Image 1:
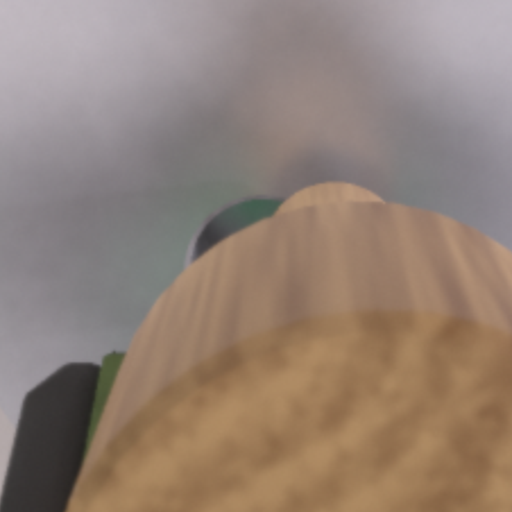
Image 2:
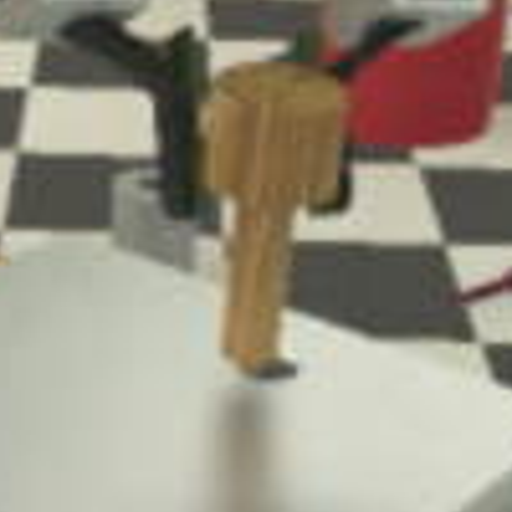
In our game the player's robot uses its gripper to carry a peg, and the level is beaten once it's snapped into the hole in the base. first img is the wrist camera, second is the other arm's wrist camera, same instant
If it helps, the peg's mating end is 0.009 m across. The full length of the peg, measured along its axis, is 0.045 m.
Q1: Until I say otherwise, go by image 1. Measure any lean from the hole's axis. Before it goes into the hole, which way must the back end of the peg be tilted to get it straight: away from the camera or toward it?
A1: The back end must be tilted 4° away from the camera.

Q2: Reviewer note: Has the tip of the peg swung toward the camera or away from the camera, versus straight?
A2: The tip has swung 4° away from the camera.

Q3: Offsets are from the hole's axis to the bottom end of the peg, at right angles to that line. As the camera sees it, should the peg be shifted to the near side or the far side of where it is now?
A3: the far side

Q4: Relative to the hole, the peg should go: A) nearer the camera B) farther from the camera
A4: B

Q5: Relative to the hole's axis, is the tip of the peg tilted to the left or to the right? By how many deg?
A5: 1° right

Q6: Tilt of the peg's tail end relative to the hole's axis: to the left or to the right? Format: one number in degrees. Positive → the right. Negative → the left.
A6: -1

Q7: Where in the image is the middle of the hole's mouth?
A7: [261, 268]

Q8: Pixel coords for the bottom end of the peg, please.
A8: [333, 246]

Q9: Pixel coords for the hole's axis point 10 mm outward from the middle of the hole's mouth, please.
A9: [260, 327]

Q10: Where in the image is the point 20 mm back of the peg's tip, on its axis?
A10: [346, 354]

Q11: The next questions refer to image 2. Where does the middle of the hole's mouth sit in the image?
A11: [268, 367]

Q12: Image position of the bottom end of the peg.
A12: [247, 360]

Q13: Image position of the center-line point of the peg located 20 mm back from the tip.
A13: [261, 243]

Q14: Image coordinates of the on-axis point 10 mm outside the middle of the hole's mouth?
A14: [272, 309]

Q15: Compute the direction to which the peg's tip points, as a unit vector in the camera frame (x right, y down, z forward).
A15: [-0.09, 0.88, 0.47]

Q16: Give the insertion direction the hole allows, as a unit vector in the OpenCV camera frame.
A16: [-0.05, 0.91, 0.42]

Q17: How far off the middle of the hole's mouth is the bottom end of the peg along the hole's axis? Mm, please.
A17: 3 mm

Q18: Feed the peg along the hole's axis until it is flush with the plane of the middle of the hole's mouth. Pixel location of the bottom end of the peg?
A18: [246, 377]

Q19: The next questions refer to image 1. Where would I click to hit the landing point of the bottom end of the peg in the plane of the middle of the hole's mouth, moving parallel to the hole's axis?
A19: [331, 232]
